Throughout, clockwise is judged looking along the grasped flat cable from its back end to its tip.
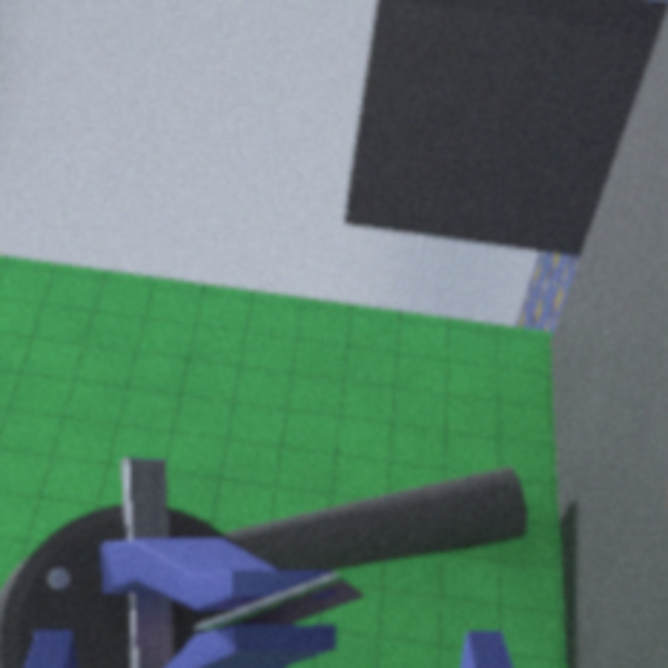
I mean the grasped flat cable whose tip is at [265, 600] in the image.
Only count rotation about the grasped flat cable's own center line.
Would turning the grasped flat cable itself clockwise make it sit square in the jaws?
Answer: no
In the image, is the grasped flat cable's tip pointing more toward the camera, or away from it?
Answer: toward
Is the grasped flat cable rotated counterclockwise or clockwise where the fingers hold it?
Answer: clockwise
